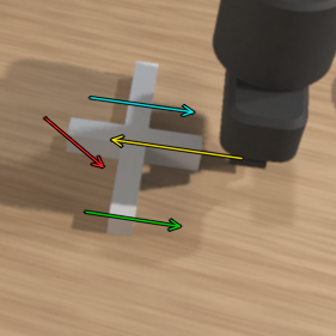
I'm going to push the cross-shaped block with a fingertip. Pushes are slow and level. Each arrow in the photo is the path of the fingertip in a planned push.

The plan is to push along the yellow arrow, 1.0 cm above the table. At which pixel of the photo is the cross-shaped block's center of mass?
[134, 144]

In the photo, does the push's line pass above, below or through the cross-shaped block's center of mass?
Through it

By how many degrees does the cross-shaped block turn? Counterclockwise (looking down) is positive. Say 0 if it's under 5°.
0
